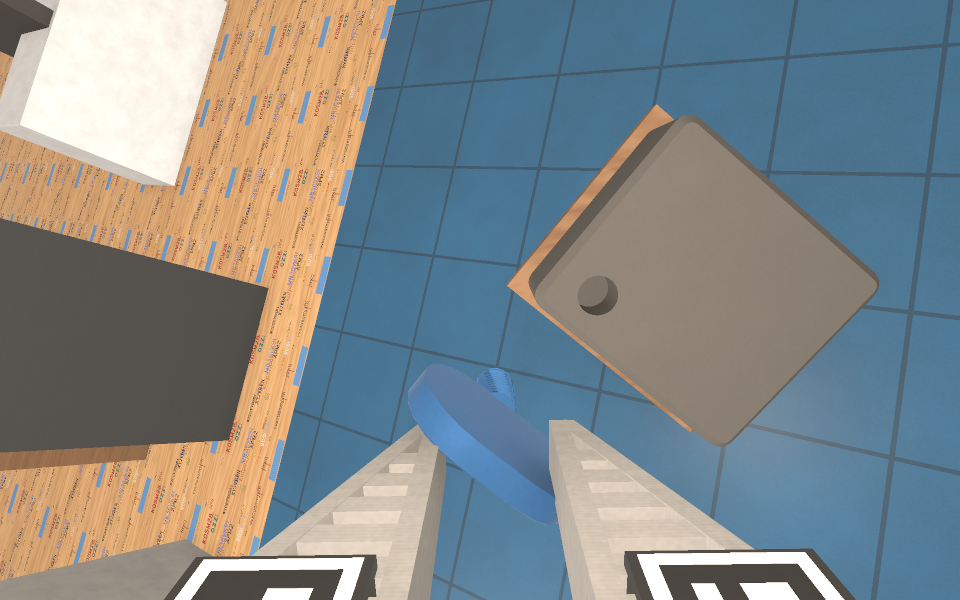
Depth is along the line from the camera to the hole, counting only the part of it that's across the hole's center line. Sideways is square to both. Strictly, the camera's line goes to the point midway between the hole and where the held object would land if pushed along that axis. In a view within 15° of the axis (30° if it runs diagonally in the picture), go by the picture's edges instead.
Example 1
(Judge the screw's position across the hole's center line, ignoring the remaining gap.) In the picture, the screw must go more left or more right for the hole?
More right
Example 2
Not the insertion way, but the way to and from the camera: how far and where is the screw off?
6.3 mm too far from the camera
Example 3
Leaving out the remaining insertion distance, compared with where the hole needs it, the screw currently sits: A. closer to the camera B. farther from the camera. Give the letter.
B
